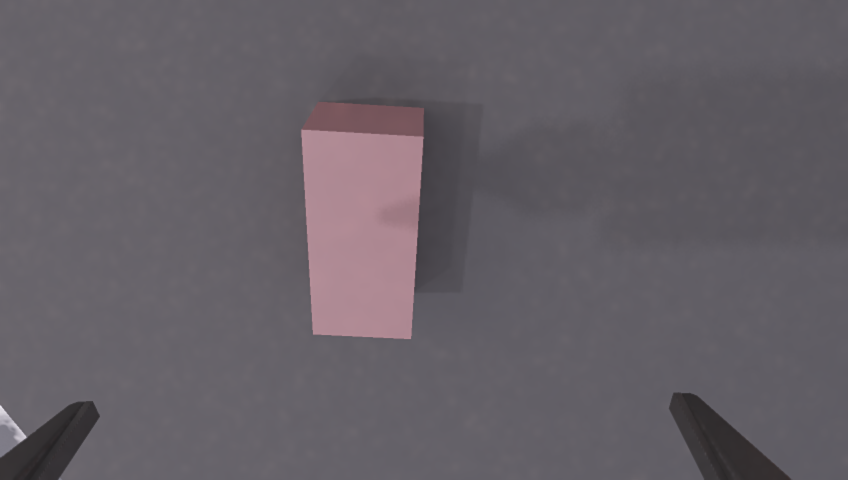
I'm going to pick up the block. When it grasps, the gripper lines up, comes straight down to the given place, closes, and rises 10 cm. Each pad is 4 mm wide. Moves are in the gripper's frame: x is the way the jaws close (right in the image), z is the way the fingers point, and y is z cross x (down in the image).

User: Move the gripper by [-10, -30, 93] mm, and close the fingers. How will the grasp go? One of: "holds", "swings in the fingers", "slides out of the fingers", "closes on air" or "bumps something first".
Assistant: slides out of the fingers

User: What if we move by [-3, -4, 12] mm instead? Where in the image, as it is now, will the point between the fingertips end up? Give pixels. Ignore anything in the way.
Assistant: [369, 346]

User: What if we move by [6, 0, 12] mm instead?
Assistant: [414, 359]

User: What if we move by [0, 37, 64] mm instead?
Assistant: [403, 333]
